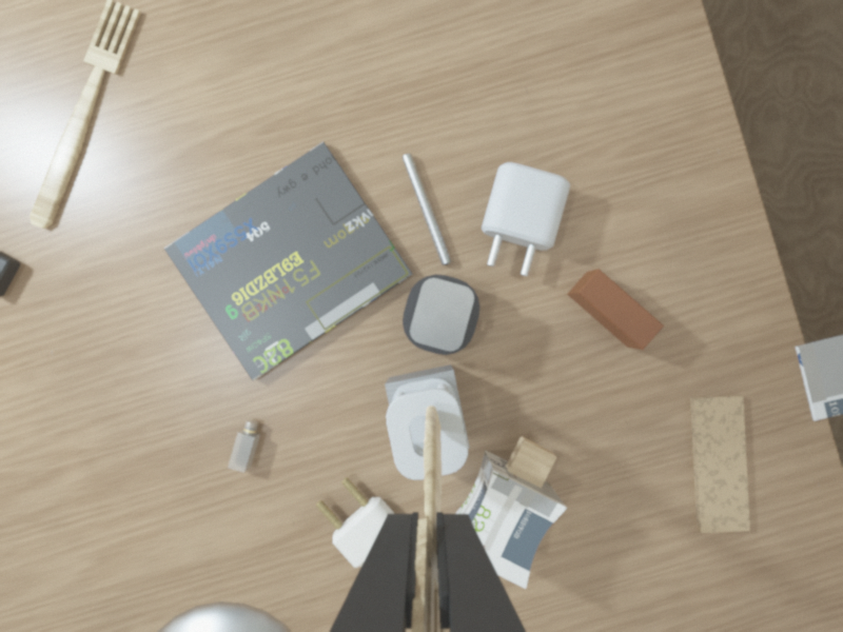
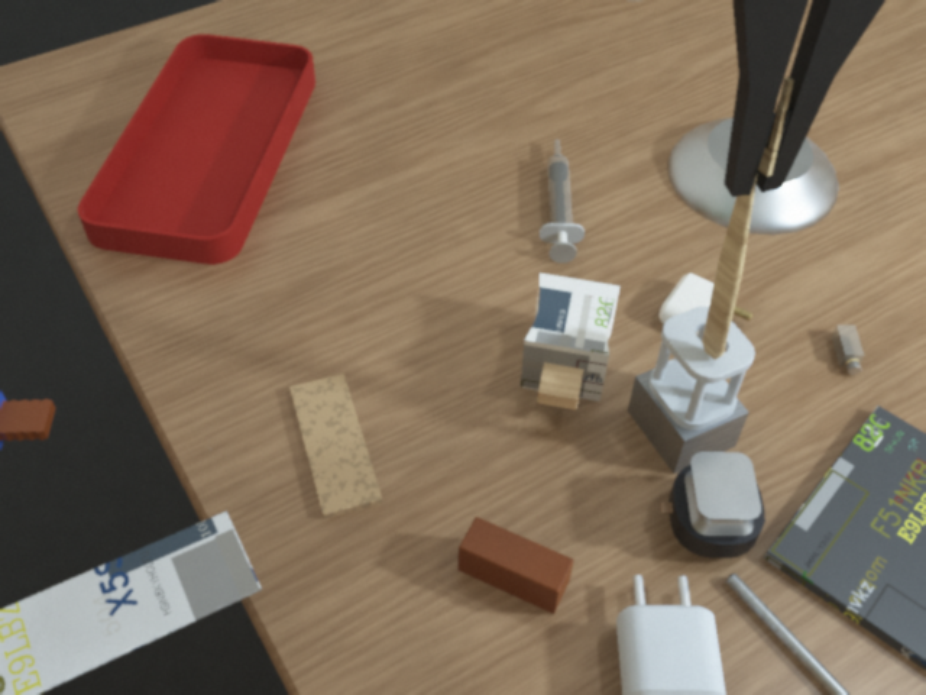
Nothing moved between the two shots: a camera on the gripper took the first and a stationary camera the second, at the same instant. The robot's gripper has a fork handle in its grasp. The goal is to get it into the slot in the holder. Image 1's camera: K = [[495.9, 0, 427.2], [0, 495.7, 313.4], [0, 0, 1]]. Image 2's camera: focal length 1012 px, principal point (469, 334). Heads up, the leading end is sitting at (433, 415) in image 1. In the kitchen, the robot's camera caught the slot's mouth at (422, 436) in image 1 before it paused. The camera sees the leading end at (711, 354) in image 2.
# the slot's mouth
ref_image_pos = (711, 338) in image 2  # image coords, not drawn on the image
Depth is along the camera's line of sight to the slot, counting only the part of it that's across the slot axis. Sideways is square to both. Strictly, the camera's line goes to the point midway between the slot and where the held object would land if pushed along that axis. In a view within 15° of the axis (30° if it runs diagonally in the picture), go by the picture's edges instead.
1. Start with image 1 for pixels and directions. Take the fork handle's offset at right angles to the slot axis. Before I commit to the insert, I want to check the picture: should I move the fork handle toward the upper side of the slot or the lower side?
Move it toward the lower side in the picture.

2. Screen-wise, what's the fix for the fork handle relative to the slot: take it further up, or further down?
Take it further down on the screen.

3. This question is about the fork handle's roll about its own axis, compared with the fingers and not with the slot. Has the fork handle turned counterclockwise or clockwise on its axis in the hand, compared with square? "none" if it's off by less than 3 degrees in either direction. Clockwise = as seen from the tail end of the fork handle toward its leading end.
counterclockwise

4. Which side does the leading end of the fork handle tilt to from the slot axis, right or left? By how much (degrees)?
right, 0.9 degrees

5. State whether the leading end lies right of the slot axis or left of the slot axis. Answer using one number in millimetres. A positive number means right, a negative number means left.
4.6

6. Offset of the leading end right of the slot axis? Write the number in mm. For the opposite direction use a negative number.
4.6

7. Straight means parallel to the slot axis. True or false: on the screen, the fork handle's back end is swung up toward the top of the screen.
False

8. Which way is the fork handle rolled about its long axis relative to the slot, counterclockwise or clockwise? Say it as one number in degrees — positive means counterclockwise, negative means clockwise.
1.6

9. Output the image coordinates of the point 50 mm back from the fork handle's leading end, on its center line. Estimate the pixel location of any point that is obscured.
(432, 468)

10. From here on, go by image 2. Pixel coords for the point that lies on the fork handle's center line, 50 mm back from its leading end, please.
(731, 262)

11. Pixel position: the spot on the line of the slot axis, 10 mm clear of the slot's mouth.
(716, 323)

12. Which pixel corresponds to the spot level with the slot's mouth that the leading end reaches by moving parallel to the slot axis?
(710, 356)

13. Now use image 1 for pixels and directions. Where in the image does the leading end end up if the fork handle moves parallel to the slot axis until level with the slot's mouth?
(433, 415)
